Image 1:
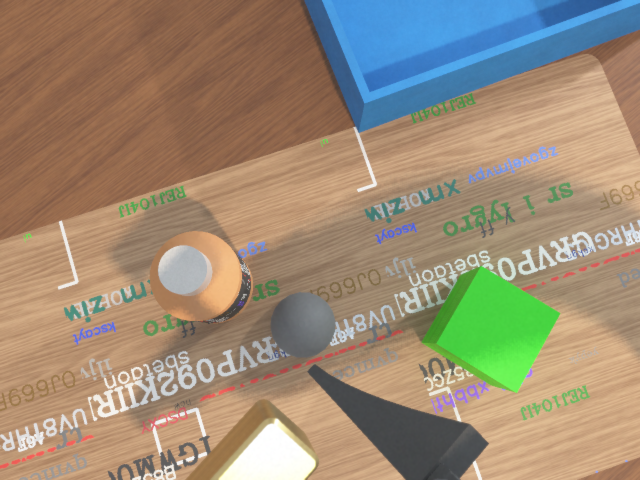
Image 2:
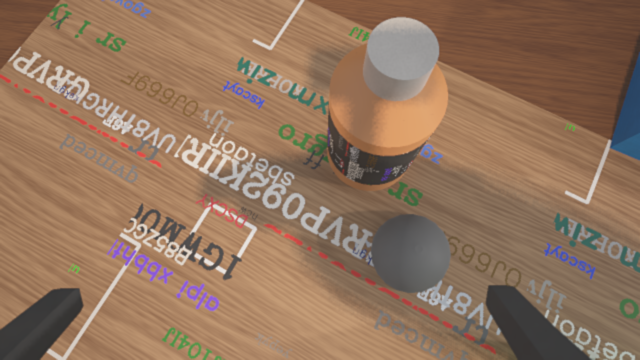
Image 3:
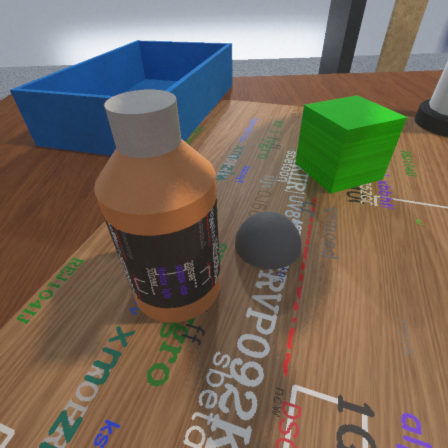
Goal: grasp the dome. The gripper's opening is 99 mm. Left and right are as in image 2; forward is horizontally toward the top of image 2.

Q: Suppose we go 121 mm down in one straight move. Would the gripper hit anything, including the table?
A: No
